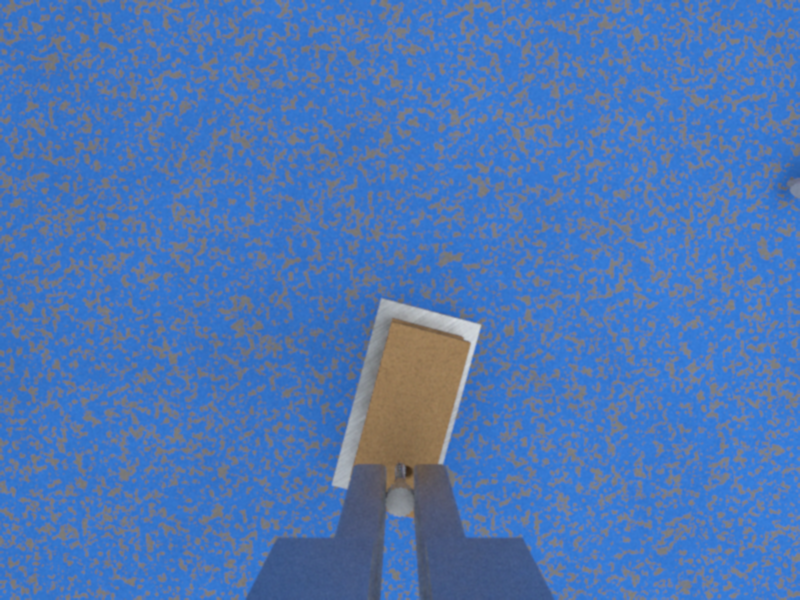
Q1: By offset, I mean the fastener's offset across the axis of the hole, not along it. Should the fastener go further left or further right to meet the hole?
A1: right
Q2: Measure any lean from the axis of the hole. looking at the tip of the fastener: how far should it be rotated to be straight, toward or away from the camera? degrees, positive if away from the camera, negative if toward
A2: -2°
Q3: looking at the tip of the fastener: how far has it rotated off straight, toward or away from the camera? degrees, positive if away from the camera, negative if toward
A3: +2°
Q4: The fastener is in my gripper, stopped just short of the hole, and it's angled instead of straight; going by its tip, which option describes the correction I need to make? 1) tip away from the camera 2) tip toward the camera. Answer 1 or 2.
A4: 2
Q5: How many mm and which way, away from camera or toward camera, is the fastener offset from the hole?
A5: 2.2 mm toward the camera.
